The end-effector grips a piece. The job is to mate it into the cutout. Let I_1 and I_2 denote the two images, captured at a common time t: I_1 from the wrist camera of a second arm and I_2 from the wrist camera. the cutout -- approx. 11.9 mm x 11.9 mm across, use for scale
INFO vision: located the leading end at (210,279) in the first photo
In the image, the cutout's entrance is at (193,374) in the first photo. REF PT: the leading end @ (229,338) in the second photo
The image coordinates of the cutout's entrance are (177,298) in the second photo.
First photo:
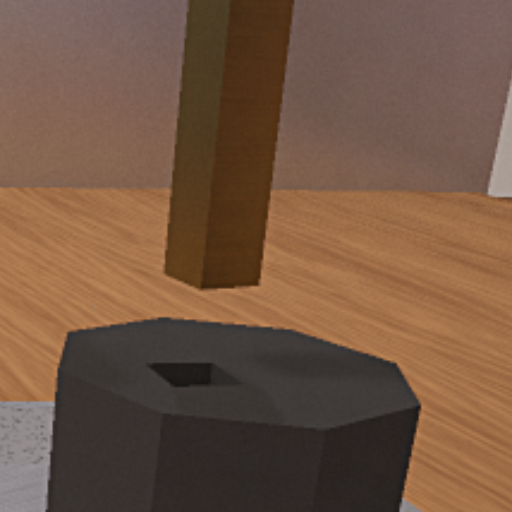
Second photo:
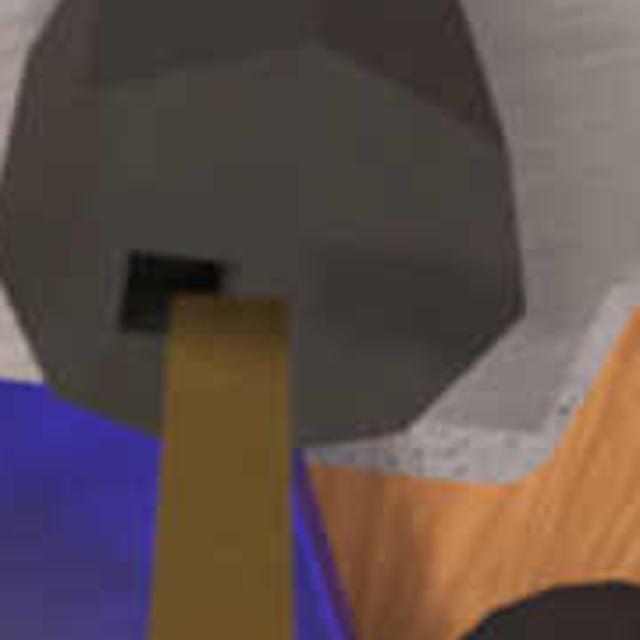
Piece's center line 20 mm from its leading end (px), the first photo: (224,149)
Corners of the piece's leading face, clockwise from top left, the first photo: (163,274), (220,270), (259,285), (200,290)
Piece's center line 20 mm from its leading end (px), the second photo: (225,495)
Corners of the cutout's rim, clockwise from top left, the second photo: (129,250), (240,263), (222,343), (117,331)
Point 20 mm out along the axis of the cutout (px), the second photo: (172,434)
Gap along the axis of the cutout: 13 mm
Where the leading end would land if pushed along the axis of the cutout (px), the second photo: (228,252)
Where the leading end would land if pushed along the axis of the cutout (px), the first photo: (200,360)
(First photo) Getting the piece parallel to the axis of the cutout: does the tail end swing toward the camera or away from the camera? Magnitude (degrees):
Away, 1 degree
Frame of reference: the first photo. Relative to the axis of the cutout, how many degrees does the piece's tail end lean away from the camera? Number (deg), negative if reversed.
-1
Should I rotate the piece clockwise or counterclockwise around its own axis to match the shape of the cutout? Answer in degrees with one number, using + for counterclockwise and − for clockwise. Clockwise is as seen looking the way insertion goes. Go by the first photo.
-9
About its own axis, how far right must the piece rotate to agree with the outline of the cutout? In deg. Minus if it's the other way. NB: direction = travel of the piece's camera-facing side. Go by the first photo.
-9
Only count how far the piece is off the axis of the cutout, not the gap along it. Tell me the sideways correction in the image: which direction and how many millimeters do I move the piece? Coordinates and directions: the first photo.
Left, 1 mm
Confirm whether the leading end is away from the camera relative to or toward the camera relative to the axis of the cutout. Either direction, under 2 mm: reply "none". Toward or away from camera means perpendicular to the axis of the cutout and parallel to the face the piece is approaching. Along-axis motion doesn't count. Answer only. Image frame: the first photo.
Away
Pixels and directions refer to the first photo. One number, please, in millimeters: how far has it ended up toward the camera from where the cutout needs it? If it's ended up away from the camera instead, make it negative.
-9 mm
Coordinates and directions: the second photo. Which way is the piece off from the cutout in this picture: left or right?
right
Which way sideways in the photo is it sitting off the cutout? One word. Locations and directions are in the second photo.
right
